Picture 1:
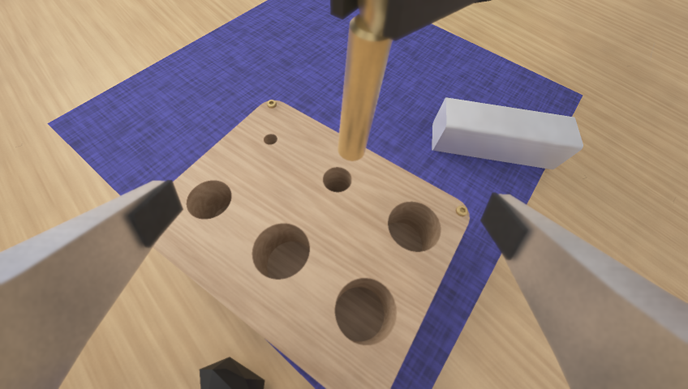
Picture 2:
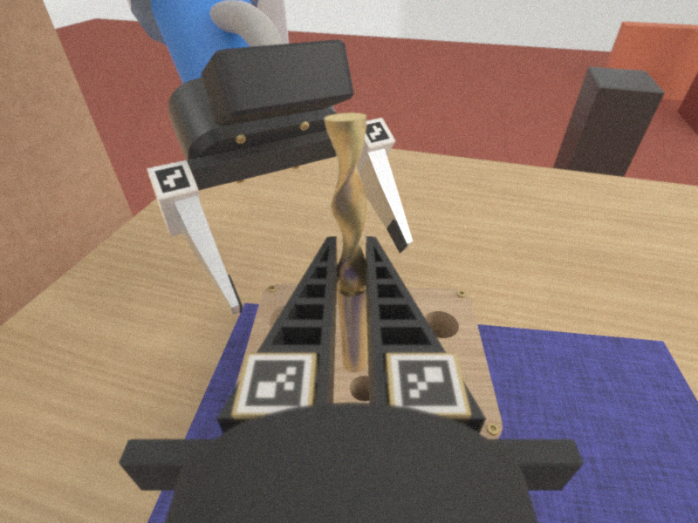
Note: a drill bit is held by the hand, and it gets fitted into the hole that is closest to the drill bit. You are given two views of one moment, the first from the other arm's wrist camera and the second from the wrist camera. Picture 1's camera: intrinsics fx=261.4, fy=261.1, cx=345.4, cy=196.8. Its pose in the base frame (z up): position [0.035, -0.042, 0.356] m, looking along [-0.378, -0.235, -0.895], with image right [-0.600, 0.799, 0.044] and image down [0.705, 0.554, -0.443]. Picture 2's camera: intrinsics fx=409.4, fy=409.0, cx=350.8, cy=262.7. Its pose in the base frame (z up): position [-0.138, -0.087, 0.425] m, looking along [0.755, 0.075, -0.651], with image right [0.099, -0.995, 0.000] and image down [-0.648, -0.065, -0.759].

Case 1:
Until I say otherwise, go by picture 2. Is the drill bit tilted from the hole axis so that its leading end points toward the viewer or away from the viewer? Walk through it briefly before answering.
If it were straight, the drill bit would be seen about 36° from end-on
It's seen about 34° from end-on
Its top leans 36 - 34 = 2° toward the viewer, so its leading end points away from the viewer
Answer: Away

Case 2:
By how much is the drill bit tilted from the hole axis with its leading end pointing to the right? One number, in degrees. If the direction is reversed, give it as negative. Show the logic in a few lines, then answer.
Leading end at [354, 363]
50 mm back along its center line: [351, 289]
If it were straight, that would be at [355, 286]
The difference has a component of 3.4 px to the left
At about 2.57 px/mm, that's 3.4 / 2.57 = 1.3 mm
Its top leans asin(1.3 / 50) = 1° that way, so its leading end points to the right
Answer: 1

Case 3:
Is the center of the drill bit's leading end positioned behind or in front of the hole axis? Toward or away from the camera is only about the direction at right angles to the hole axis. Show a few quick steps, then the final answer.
Picture 2: leading end at [354, 363], hole at [364, 388]
Picture 1: leading end at [351, 151], hole at [337, 179]
Let g be the gap along the axis, d the offset away from picture 2's camera, and s the offset to the right in picture 2
s ≈ -4.9 mm
In picture 2 it looks 10.9 mm out along the axis: 0.54 g + 0.84 d + 0.02 s = 10.9
In picture 1 it looks 12.2 mm out along the axis: 0.5 g - 0.73 d + 0.47 s = 12.2
Solving: g = 24.8 mm, d = -2.9 mm
Answer: In front
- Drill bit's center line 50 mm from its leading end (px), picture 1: [370, 35]
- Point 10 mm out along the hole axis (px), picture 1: [337, 168]
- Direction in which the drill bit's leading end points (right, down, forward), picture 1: [-0.09, 0.45, 0.89]
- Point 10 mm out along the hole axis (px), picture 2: [364, 376]
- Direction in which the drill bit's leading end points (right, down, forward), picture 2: [0.03, 0.74, 0.68]
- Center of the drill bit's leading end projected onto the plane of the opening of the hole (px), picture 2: [354, 392]
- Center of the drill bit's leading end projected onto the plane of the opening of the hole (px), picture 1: [348, 180]

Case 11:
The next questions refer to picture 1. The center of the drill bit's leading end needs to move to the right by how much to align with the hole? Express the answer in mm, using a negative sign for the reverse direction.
-5.6

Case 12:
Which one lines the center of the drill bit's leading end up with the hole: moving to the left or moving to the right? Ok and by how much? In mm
Left, 5.6 mm

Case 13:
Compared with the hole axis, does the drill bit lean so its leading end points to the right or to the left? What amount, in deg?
Left, 2°
